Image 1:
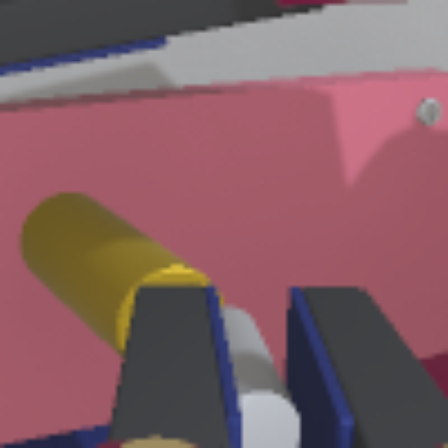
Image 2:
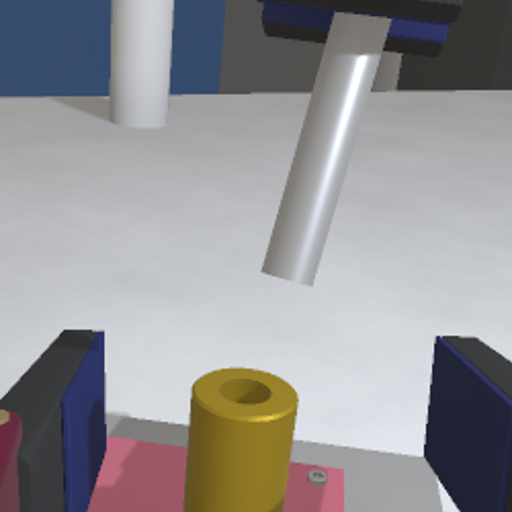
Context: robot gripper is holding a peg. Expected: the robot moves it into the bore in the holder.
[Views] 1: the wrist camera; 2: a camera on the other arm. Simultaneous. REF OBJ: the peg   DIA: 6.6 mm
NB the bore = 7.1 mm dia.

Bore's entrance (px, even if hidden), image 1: (172, 325)
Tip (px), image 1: (228, 336)
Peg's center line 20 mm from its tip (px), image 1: (240, 370)
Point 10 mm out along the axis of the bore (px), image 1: (203, 349)
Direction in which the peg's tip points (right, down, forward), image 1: [0.01, -0.19, 0.98]
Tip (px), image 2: (286, 279)
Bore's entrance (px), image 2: (245, 391)
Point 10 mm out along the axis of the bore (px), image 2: (252, 323)
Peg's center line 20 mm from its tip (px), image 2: (333, 117)
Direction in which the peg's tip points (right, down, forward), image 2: [-0.26, 0.95, 0.16]
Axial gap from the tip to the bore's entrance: 17 mm
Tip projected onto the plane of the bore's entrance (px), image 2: (272, 396)
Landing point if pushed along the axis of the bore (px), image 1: (175, 296)
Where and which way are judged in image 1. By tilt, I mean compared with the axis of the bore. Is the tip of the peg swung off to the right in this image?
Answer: Yes.
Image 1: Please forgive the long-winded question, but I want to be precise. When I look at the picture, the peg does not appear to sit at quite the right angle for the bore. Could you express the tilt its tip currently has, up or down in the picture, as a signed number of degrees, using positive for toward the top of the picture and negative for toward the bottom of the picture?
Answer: -8°
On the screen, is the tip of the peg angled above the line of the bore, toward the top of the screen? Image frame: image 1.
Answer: No
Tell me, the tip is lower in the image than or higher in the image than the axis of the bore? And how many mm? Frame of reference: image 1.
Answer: 4 mm higher
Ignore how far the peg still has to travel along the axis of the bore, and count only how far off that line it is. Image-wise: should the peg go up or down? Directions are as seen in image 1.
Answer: Down
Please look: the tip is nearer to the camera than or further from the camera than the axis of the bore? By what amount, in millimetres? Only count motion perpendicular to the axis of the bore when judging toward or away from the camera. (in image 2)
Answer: 1 mm nearer
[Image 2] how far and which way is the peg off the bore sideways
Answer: 4 mm right
